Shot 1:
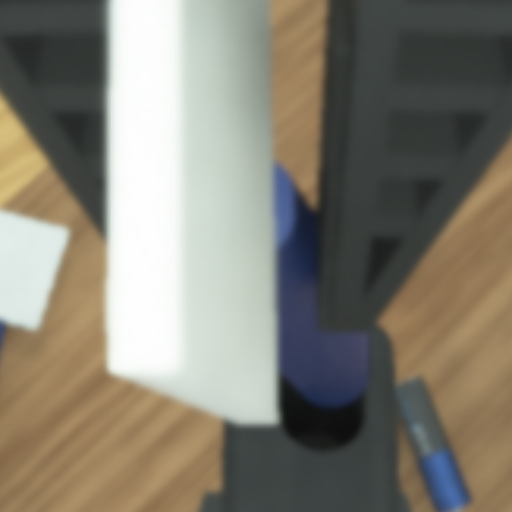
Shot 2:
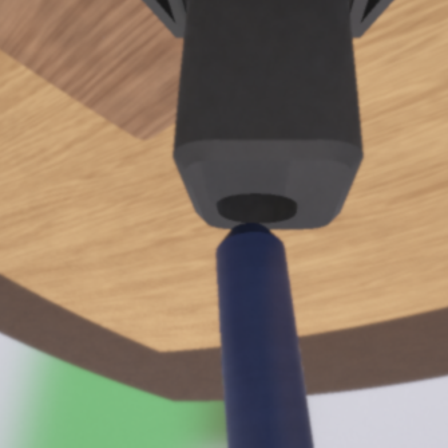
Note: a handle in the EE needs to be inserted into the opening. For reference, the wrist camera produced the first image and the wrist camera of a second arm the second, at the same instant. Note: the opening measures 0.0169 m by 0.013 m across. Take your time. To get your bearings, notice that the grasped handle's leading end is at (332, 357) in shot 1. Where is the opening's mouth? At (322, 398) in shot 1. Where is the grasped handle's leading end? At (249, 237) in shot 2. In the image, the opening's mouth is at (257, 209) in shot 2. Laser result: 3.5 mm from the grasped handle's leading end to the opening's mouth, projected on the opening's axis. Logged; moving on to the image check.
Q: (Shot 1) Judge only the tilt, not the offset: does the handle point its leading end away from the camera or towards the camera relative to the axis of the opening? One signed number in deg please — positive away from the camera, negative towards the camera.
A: 20
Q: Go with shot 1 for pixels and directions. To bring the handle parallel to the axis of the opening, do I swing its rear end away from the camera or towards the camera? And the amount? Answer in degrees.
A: Away, 20°
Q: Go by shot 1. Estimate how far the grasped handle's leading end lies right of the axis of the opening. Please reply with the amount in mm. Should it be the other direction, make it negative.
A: 1
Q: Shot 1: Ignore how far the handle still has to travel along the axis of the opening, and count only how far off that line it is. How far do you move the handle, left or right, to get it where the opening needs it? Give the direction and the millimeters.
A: 1 mm left
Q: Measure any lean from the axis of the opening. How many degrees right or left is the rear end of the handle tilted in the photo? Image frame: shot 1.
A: 4° left.
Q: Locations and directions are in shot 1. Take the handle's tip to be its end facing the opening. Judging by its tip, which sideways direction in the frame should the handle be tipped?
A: Left
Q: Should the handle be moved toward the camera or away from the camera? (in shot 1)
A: toward the camera
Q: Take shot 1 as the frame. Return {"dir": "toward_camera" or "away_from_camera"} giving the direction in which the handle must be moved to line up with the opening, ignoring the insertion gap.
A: {"dir": "toward_camera"}
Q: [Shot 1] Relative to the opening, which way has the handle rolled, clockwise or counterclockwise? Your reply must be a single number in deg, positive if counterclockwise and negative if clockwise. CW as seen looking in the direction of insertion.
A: 0
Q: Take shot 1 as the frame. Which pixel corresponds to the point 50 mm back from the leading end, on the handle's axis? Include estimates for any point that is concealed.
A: (308, 309)
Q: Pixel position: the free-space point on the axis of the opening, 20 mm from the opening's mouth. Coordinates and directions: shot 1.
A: (328, 338)
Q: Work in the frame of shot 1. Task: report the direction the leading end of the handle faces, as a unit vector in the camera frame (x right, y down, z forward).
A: [0.10, 0.07, 0.99]
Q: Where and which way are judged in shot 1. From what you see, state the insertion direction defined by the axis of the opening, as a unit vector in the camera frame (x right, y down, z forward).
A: [0.00, 0.40, 0.92]
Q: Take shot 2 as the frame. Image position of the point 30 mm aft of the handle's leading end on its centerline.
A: (266, 409)
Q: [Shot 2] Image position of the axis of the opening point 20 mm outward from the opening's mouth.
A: (256, 332)
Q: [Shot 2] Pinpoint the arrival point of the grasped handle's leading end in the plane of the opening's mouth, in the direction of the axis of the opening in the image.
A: (249, 218)
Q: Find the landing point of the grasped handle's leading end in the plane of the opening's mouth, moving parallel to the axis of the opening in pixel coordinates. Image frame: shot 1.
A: (331, 367)
